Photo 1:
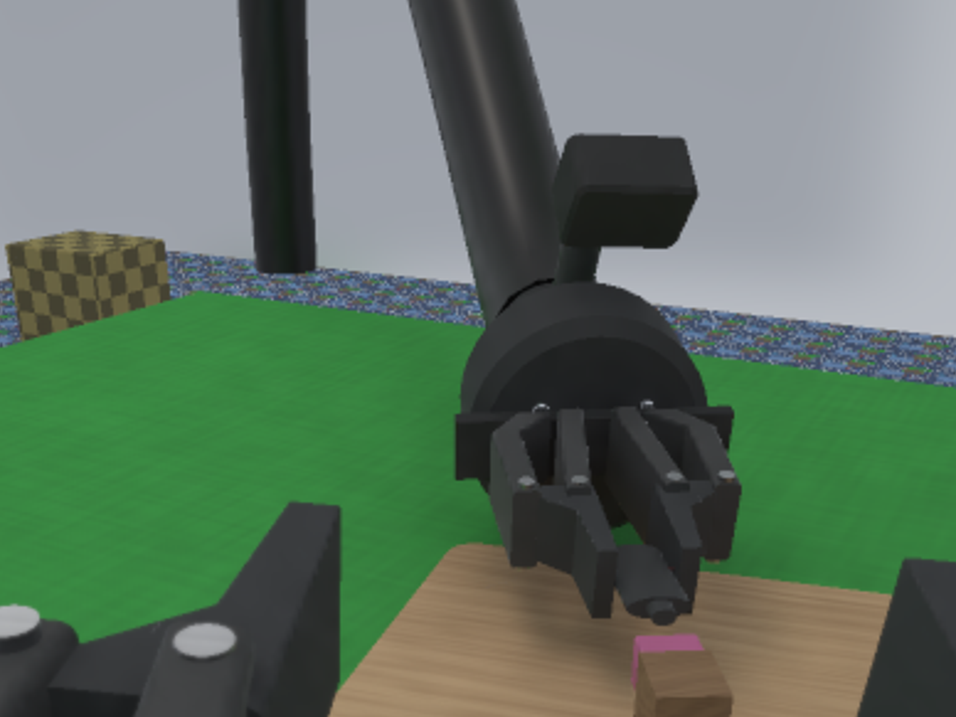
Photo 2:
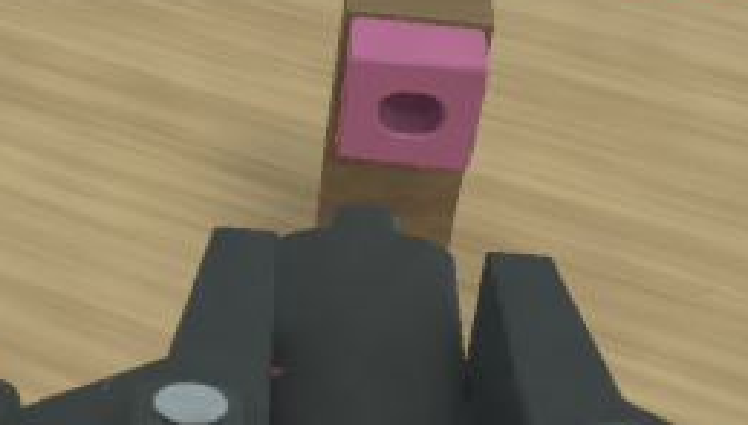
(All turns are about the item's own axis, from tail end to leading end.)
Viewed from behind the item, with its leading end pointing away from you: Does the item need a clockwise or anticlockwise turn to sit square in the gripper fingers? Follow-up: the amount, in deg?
0°
